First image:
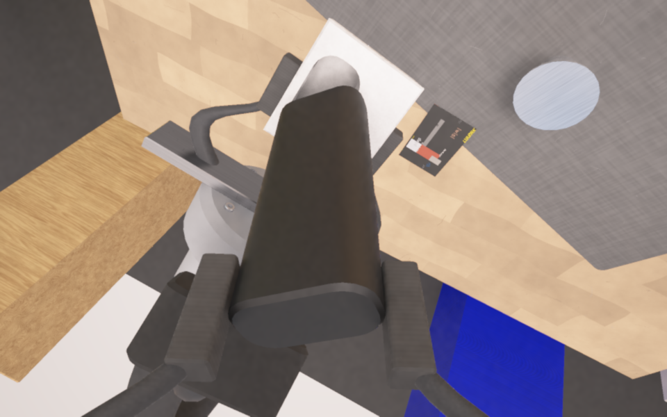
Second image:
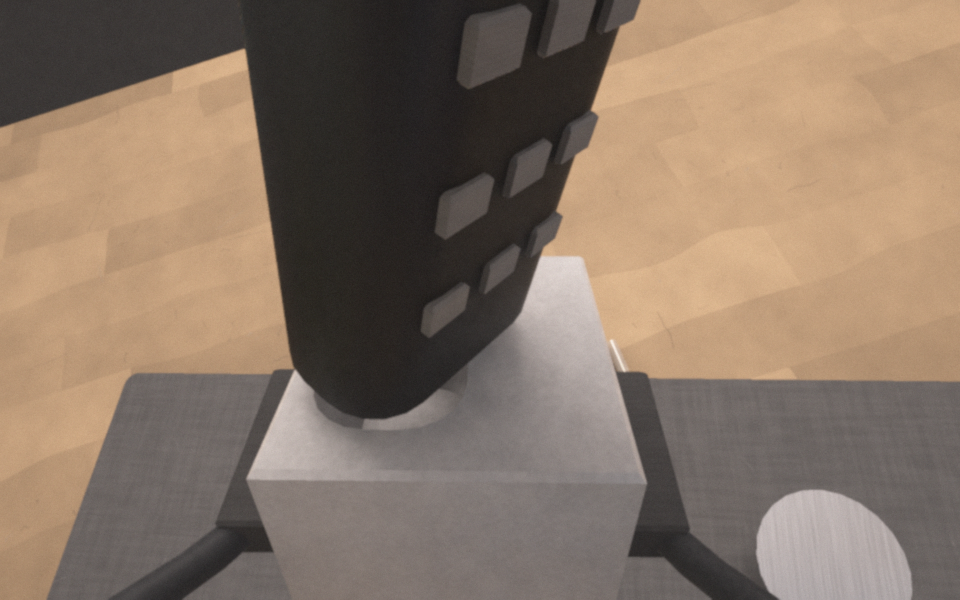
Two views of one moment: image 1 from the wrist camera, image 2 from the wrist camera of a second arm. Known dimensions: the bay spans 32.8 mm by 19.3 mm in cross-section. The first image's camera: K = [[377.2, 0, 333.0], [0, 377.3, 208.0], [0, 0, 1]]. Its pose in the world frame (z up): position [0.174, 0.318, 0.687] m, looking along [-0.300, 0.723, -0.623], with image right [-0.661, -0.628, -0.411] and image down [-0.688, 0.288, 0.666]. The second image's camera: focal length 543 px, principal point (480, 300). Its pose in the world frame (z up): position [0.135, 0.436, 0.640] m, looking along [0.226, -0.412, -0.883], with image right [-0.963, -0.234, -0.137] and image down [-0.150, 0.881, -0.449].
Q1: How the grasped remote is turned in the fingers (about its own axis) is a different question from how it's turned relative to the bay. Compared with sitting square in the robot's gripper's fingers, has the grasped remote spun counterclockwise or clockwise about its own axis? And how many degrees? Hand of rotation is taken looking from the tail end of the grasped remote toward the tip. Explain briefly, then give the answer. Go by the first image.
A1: Across its tip, its midline runs from (286, 126) to (362, 103)
Square in the fingers, that would run from (283, 113) to (363, 116)
So it's rolled about 21° counterclockwise
=> counterclockwise, 21 degrees
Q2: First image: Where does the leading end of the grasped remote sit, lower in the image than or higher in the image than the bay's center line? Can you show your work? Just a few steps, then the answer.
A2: Tip at (323, 115), bay at (322, 100)
Gap along the axis ≈ 5.7 mm
Pushed straight in, it lands at (324, 111)
Its miss has a component of 11.3 px down in the image
Scale that way ≈ 2.67 px/mm
Offset = 11.3 / 2.67 = 4.2 mm
=> lower
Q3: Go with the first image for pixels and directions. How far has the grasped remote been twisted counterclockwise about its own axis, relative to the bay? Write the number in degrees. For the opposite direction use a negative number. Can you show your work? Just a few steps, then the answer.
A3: Across its tip, its midline runs from (286, 126) to (362, 103)
Matched to the bay, that would run from (303, 143) to (346, 82)
So it's rolled about 38° clockwise
=> -38
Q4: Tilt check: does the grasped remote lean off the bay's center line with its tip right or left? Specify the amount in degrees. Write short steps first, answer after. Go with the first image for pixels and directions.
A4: Tip at (323, 115)
50 mm back along its center line: (315, 204)
If it were straight, that would be at (309, 157)
The difference has a component of 4.0 px right
At about 3.8 px/mm, that's 4.0 / 3.8 = 1.1 mm
Its tail end leans asin(1.1 / 50) = 1° that way, so its tip points left
=> left, 1 degree
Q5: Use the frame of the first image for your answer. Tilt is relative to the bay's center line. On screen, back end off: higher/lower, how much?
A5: Lower, 16°
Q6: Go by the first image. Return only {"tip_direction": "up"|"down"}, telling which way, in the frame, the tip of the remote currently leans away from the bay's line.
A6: {"tip_direction": "up"}
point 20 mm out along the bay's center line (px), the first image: (318, 111)
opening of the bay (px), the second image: (400, 340)
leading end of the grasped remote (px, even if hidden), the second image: (415, 321)
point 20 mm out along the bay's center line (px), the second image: (385, 209)
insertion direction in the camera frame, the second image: [0.00, 0.83, 0.56]
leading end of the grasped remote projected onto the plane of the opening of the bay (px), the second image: (418, 355)
